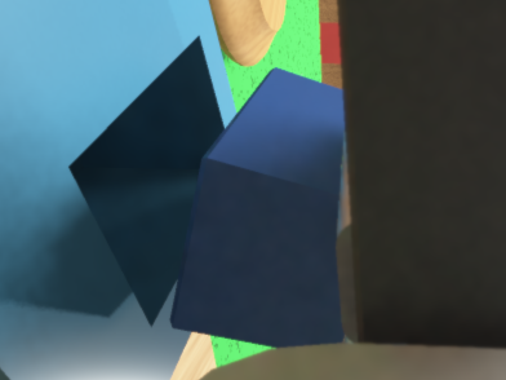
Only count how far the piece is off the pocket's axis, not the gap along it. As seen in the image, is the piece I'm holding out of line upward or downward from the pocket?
downward
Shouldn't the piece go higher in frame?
Yes
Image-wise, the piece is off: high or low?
Low
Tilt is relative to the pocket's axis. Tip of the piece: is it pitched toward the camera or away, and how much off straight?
Toward, 13°
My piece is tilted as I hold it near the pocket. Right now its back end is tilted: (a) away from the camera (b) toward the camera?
a
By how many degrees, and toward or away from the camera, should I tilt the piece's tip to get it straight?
13 degrees, away from the camera.
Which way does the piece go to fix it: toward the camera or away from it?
Toward the camera, 1.2 mm.
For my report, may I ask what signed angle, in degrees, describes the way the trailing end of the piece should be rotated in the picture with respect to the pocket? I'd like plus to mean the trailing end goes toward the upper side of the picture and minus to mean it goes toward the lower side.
+16°
